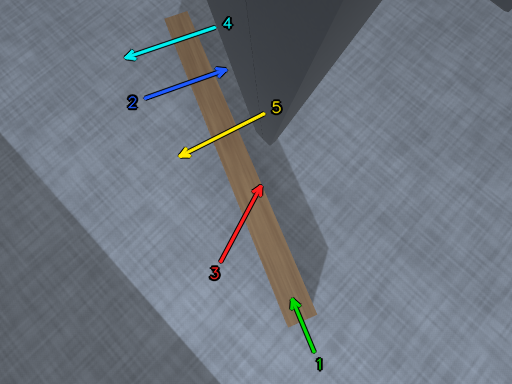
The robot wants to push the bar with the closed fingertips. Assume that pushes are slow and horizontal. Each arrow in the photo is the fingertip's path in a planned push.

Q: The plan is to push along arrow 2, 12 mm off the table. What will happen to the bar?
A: It slides, and turns clockwise by about 15° (seen from above).
